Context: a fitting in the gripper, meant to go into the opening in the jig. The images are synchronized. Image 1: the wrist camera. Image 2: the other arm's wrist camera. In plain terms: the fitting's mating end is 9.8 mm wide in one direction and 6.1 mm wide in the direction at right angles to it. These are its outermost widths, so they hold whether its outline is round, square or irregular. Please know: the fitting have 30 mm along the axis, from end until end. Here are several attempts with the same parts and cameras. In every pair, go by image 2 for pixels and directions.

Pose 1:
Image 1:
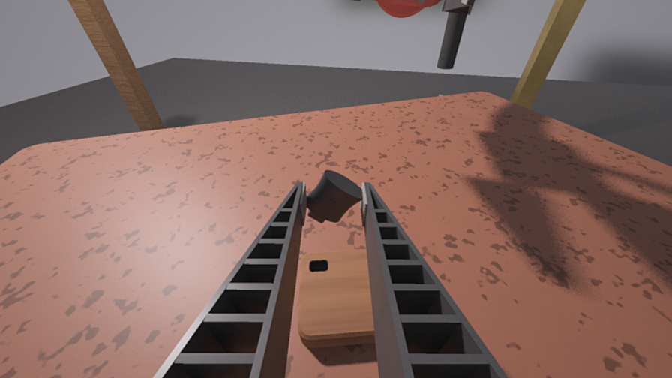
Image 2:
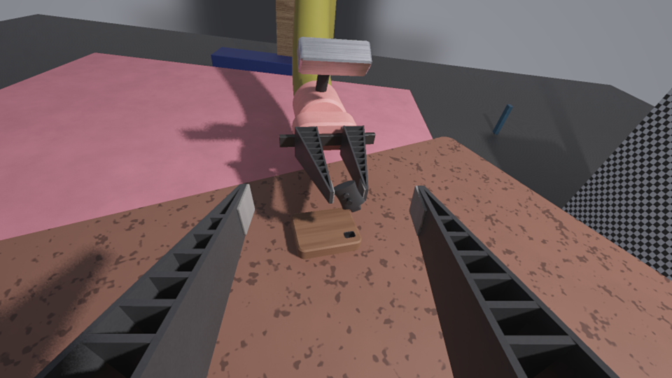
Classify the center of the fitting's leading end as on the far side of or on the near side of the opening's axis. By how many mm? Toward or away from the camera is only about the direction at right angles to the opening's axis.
3.6 mm to the near side
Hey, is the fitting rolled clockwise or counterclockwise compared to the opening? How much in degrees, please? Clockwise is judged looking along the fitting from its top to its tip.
16° clockwise
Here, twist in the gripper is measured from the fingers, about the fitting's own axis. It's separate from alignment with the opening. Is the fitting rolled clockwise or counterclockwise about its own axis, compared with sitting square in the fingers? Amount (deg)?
15° clockwise
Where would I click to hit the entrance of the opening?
[349, 234]
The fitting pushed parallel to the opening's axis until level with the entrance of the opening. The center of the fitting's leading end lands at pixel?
[350, 237]
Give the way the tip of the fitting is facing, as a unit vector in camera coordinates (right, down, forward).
[0.44, 0.72, 0.54]

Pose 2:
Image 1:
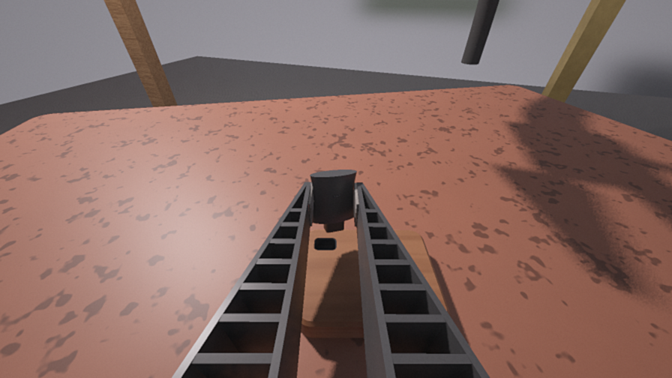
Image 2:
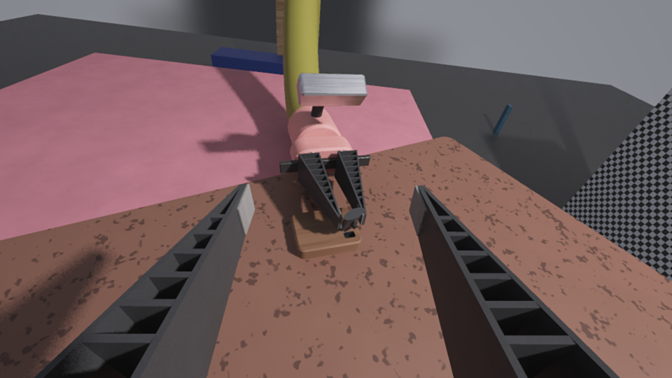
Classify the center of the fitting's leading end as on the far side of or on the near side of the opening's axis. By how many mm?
2.3 mm to the near side
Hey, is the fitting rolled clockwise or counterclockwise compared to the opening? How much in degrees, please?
18° counterclockwise
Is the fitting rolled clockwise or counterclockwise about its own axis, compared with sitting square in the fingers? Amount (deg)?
18° counterclockwise
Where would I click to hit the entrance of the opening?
[349, 234]
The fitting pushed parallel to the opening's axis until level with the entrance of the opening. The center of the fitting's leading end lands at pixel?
[345, 235]
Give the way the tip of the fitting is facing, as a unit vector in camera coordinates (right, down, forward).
[-0.19, 0.54, 0.82]

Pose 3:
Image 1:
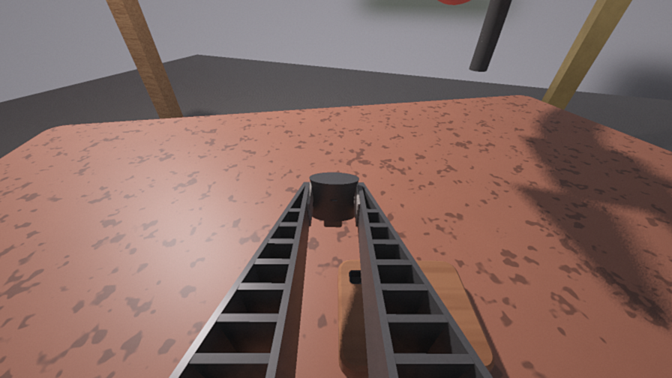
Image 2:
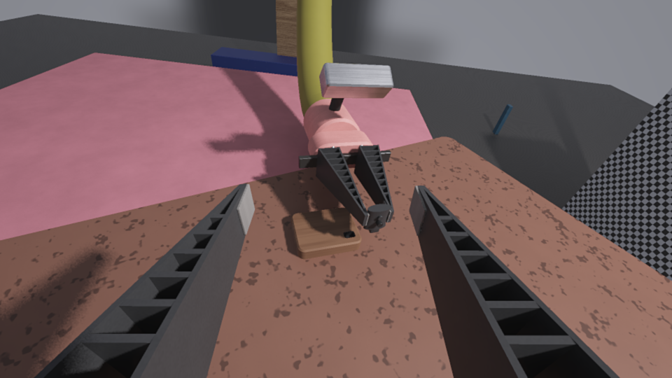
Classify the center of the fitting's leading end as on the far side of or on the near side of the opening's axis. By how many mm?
7.1 mm to the near side
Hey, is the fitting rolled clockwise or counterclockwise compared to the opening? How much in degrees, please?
0°
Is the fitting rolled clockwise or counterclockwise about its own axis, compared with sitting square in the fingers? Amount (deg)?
0°
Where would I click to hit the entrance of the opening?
[349, 234]
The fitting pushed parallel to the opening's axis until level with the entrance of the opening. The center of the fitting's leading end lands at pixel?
[368, 245]
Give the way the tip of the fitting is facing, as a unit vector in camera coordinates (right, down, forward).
[-0.09, 0.75, 0.65]
